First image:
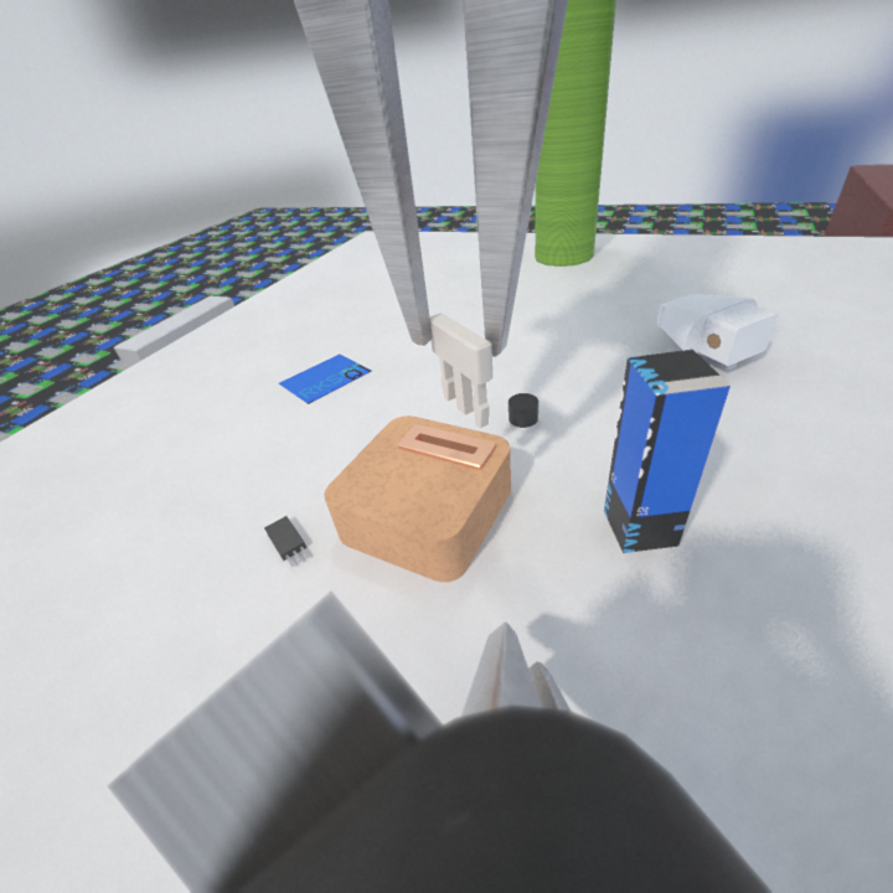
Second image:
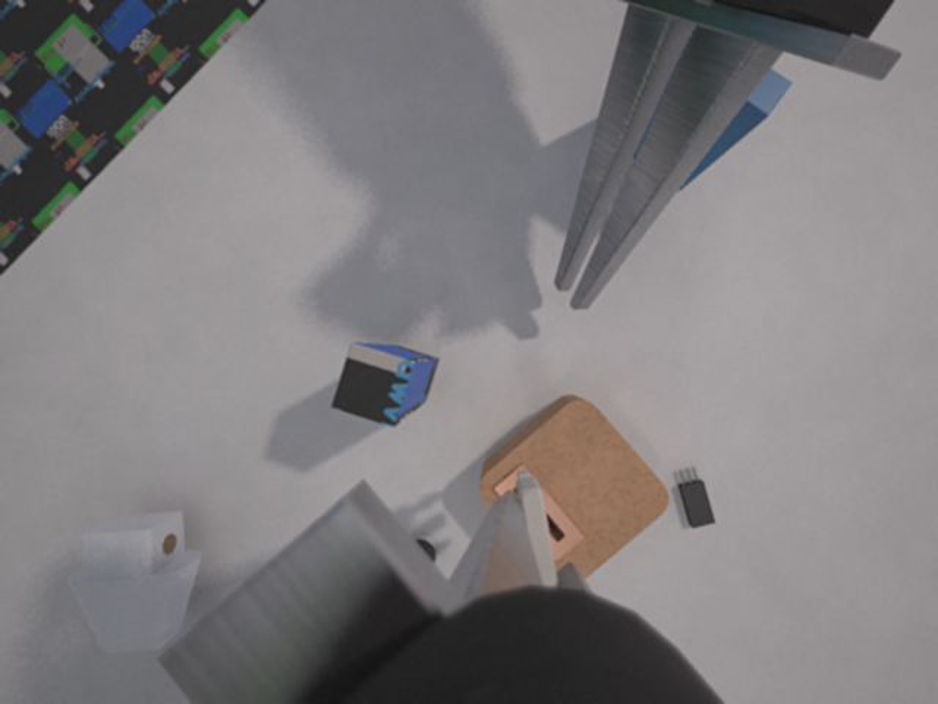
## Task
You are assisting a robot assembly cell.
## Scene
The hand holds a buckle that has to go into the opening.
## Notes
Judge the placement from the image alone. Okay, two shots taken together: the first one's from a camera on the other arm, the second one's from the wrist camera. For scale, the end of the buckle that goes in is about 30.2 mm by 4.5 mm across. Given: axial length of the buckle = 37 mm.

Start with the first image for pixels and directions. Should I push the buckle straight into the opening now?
No. Roll the buckle 31° counterclockwise, as seen from its back end. Shift the buckle 10.2 mm left and 8.7 mm away from the camera. Then guide it straight in.
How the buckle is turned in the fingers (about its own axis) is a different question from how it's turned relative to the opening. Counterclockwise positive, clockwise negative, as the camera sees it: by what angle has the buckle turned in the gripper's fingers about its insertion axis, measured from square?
-31°
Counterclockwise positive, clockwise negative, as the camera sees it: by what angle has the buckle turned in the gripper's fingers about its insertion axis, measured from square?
-31°
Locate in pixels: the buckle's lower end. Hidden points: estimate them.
(465,410)
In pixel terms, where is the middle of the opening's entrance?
(445,443)
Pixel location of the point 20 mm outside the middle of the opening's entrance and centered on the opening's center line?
(440,407)
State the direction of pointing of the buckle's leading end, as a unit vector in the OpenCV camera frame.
[0.11, 0.76, 0.64]
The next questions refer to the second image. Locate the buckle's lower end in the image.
(528,504)
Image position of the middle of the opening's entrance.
(539,512)
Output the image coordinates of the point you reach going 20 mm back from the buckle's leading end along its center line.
(533,523)
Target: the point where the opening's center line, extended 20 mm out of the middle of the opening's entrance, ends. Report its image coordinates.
(544,531)
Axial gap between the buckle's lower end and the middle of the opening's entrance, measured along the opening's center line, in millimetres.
22.9 mm
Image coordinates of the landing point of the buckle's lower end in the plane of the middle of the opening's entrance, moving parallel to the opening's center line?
(523,486)
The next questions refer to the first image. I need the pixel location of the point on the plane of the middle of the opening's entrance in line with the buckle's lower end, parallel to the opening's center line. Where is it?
(469,453)
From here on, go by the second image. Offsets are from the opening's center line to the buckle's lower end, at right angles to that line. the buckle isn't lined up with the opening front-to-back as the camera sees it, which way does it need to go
back, away from the camera
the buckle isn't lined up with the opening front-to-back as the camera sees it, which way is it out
forward, toward the camera
